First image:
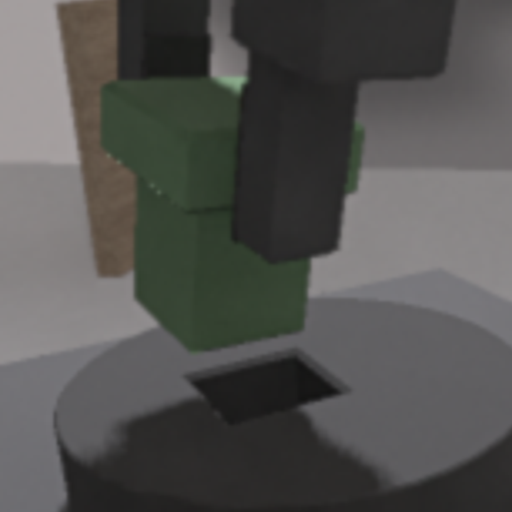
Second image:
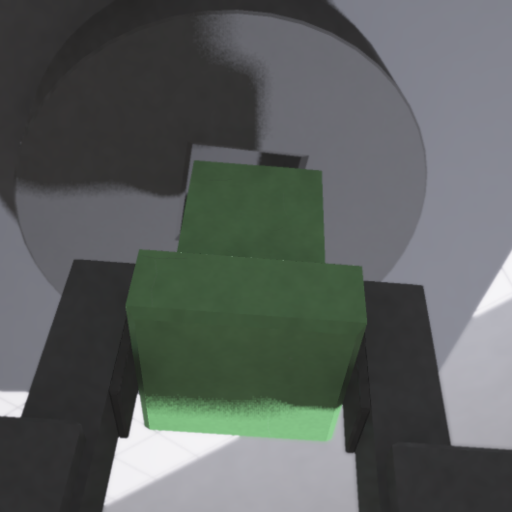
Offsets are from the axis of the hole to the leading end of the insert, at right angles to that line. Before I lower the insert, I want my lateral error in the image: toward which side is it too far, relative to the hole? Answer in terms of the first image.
The left.
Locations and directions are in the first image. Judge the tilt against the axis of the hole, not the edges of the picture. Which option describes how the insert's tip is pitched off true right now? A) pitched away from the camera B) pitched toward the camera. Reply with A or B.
A
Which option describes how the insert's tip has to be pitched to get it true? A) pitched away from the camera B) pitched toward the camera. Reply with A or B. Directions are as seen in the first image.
B
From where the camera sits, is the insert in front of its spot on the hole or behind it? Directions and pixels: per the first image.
in front
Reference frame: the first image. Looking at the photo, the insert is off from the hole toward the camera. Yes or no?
Yes
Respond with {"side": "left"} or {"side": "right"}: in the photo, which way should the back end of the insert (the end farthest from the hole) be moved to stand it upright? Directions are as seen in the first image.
{"side": "left"}
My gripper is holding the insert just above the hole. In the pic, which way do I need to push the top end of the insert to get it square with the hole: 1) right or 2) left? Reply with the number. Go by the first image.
2
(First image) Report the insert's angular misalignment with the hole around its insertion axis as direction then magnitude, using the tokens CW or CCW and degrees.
CCW 8
